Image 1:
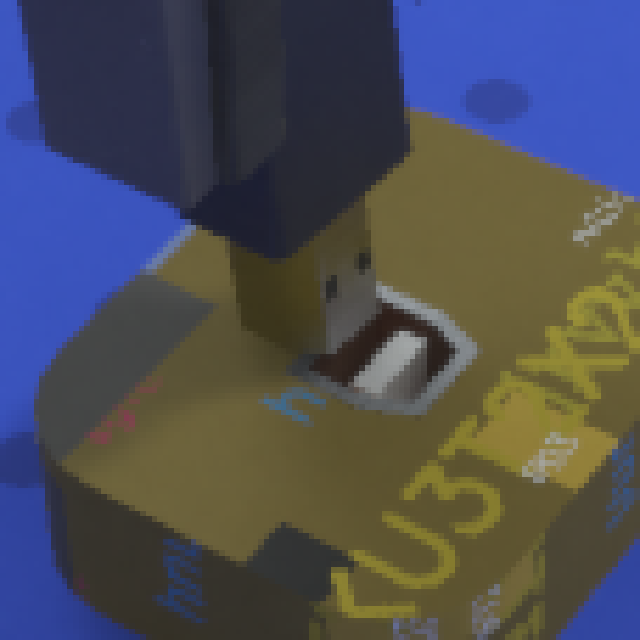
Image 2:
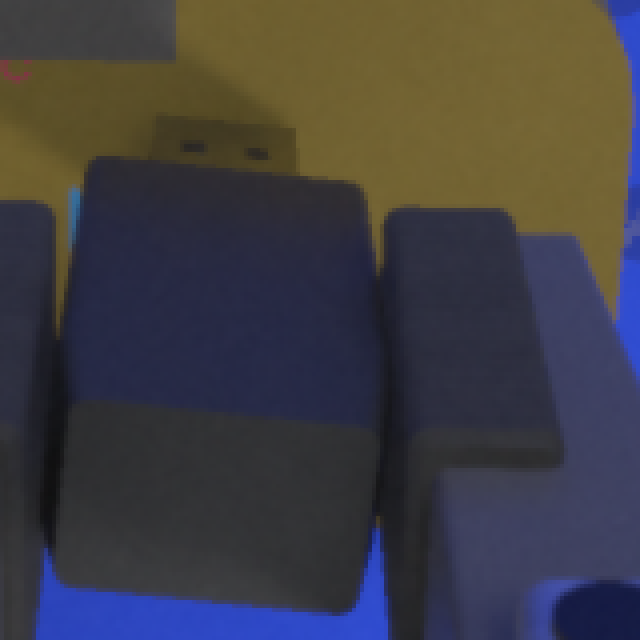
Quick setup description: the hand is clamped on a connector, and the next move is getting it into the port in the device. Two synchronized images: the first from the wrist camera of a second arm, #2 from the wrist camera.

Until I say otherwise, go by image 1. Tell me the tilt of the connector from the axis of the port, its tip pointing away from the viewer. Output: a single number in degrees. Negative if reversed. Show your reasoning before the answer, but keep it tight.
If it were straight, the connector would be seen about 45° from end-on
It's seen about 49° from end-on
Its rear end leans 49 - 45 = 4° away from the viewer, so its tip points toward the viewer
Answer: -4
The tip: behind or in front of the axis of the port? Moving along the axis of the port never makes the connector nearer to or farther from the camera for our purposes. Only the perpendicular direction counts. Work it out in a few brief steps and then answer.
Image 1: tip at [316, 317], port at [388, 354]
Image 2: tip at [218, 180], port at [220, 269]
Let g be the gap along the axis, d the offset away from image 1's camera, and s the offset to the right in image 1
s ≈ -5.1 mm
In image 1 it looks 2.7 mm out along the axis: 0.7 g + 0.72 d + 0.01 s = 2.7
In image 2 it looks -5.1 mm out along the axis: 0.46 g - 0.5 d + 0.73 s = -5.1
Solving: g = 0.6 mm, d = 3.3 mm
Answer: behind
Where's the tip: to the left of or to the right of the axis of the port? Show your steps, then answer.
Tip at [316, 317], port at [388, 354]
Gap along the axis ≈ 0.6 mm
Pushed straight in, it lands at [316, 323]
Its miss has a component of 71.3 px to the left
Scale that way ≈ 14.06 px/mm
Offset = 71.3 / 14.06 = 5.1 mm
Answer: left
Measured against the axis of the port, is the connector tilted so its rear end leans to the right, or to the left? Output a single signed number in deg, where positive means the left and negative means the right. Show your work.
Tip at [316, 317]
10 mm back along its center line: [299, 209]
If it were straight, that would be at [313, 215]
The difference has a component of 14.0 px to the left
At about 14.44 px/mm, that's 14.0 / 14.44 = 1.0 mm
Its rear end leans asin(1.0 / 10) = 6° that way, so its tip points to the right
Answer: 6
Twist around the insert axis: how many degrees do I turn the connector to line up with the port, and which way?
6°, counterclockwise
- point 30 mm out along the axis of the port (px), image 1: [386, 27]
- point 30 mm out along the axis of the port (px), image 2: [215, 561]
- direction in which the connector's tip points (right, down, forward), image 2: [0.00, -0.27, 0.96]
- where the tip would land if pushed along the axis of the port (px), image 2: [218, 175]
